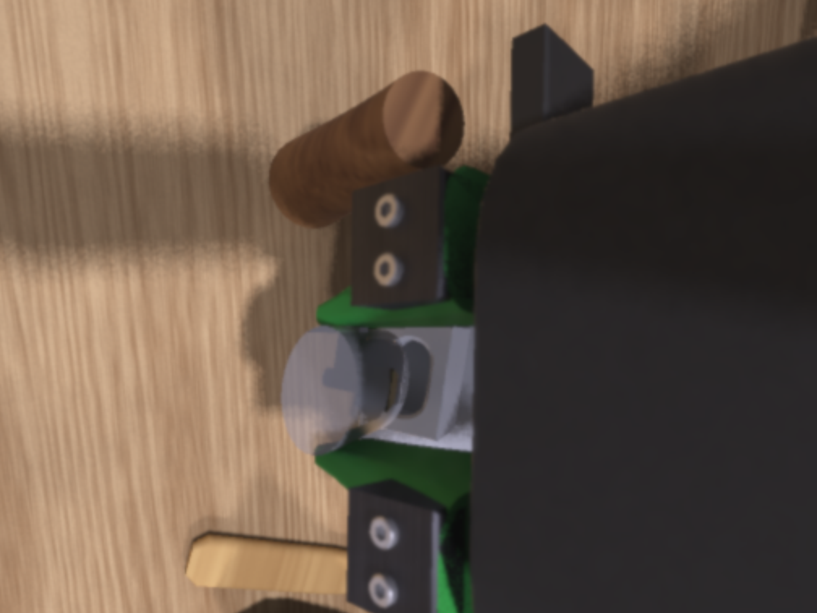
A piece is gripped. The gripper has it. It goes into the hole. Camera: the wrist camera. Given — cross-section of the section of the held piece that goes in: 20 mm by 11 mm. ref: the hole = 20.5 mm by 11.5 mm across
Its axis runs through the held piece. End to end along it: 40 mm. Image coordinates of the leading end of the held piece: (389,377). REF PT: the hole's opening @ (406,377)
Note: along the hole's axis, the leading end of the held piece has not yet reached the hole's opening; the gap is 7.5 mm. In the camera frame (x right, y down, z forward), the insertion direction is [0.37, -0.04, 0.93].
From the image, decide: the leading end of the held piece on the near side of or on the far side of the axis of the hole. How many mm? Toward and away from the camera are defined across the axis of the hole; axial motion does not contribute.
far side, 2.1 mm

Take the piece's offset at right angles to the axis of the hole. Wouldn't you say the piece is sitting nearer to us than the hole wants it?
No

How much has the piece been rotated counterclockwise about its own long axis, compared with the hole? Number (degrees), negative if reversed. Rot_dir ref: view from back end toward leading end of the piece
0

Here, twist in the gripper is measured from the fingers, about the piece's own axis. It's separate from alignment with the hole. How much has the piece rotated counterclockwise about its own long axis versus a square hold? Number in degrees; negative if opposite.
-8
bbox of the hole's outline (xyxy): [384, 339, 429, 415]
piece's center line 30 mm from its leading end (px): (340,387)
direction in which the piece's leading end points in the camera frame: [0.37, -0.04, 0.93]
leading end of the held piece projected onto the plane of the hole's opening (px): (398,376)
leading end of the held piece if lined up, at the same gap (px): (397,379)
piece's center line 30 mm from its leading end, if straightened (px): (340,386)
